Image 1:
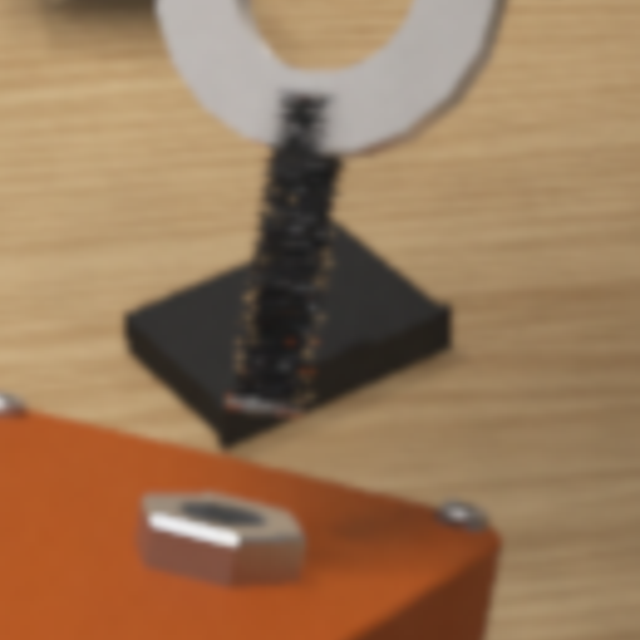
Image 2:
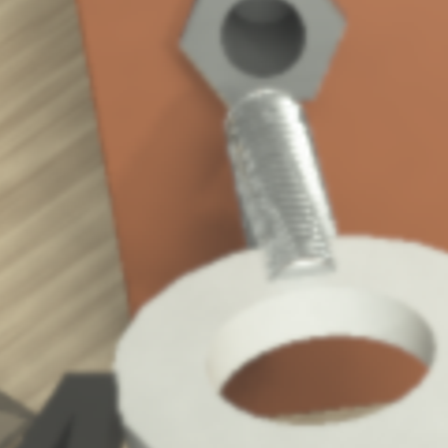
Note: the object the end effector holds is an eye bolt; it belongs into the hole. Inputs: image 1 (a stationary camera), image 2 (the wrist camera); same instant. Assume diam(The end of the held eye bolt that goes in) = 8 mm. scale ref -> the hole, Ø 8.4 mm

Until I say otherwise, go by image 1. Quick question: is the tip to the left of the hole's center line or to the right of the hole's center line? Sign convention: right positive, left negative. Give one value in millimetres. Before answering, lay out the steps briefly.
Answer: Tip at [266, 412], hole at [223, 514]
Gap along the axis ≈ 9.1 mm
Pushed straight in, it lands at [252, 505]
Its miss has a component of 27.0 px right
Scale that way ≈ 10.74 px/mm
Offset = 27.0 / 10.74 = 2.5 mm
=> 2.5
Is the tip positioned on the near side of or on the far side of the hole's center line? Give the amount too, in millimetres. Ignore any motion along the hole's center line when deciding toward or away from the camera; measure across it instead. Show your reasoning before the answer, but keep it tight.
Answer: Image 1: tip at [266, 412], hole at [223, 514]
Image 2: tip at [266, 124], hole at [263, 36]
Let g be the gap along the axis, d the offset away from image 1's camera, and s the offset to the right in image 1
s ≈ 2.5 mm
In image 1 it looks 10.1 mm out along the axis: 0.97 g + 0.24 d = 10.1
In image 2 it looks 8.2 mm out along the axis: 0.26 g + 0.87 d + 0.43 s = 8.2
Solving: g = 9.1 mm, d = 5.5 mm
=> far side, 5.5 mm
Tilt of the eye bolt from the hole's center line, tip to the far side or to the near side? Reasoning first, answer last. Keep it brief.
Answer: If it were straight, the eye bolt would be seen about 78° from end-on
It's seen about 92° from end-on
Its back end leans 92 - 78 = 14° to the far side, so its tip points to the near side
=> near side
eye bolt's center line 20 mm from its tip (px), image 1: [299, 200]
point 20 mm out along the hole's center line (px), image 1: [255, 303]
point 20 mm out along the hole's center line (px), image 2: [263, 95]
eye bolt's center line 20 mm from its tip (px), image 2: [291, 238]
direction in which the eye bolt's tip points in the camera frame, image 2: [-0.14, -0.61, 0.78]
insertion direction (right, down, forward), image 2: [-0.03, -0.44, 0.90]
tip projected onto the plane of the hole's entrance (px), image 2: [265, 96]
